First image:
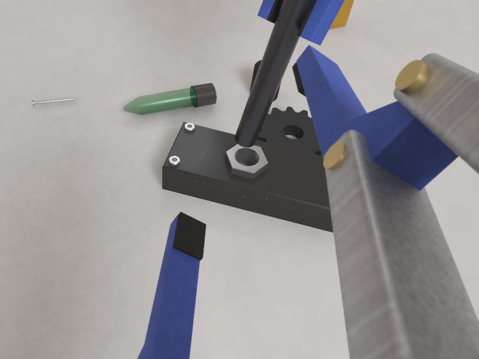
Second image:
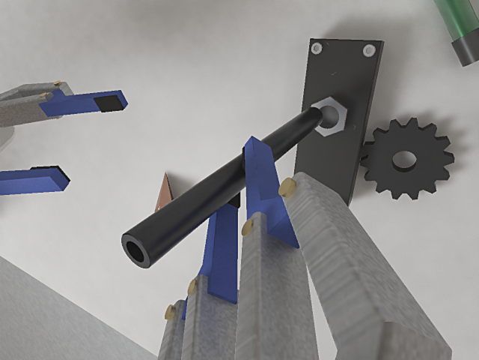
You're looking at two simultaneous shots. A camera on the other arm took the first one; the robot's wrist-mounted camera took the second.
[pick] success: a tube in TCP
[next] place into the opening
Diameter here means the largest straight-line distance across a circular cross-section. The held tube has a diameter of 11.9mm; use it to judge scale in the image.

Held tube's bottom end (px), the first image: [245, 138]
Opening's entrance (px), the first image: [246, 156]
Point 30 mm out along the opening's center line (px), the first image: [254, 118]
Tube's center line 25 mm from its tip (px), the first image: [257, 108]
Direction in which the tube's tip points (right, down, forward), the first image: [-0.23, 0.56, 0.80]
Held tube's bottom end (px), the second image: [313, 116]
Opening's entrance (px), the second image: [327, 117]
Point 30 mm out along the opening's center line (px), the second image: [314, 126]
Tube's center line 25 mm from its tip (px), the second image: [295, 130]
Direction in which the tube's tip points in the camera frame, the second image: [0.54, -0.43, 0.72]
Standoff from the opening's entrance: 17.9 mm
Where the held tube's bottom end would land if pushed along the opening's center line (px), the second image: [320, 112]
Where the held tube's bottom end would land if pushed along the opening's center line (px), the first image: [241, 161]
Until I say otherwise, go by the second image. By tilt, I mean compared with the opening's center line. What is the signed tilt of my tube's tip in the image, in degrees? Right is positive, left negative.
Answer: 5°
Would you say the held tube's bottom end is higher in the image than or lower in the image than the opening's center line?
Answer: Higher
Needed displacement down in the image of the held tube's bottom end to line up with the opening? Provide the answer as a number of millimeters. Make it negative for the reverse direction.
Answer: 2.8
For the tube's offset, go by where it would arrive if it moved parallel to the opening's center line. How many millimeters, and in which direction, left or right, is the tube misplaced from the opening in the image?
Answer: 4.5 mm, left
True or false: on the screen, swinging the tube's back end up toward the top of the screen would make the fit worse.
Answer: False
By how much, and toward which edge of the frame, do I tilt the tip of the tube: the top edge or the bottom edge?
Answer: 7° toward the bottom edge
